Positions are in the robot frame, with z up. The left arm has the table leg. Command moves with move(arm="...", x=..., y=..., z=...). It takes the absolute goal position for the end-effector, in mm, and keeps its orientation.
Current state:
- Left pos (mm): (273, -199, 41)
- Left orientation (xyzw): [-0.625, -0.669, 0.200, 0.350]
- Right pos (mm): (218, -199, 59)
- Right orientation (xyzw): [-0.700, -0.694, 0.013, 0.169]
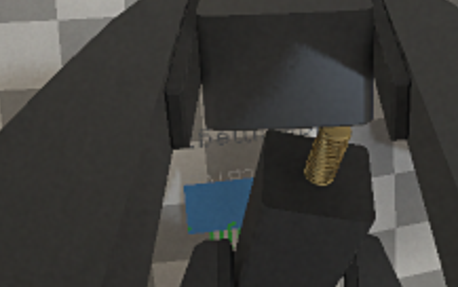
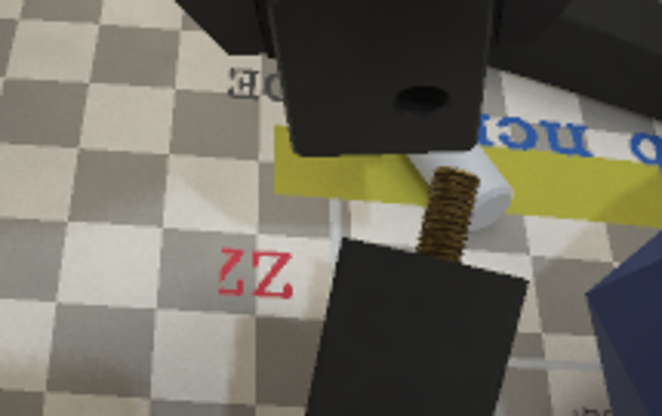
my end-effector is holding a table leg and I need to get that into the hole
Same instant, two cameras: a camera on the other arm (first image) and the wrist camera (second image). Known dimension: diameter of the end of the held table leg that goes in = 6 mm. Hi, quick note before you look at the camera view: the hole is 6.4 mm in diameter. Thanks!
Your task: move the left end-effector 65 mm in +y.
move(arm="left", x=273, y=-134, z=41)
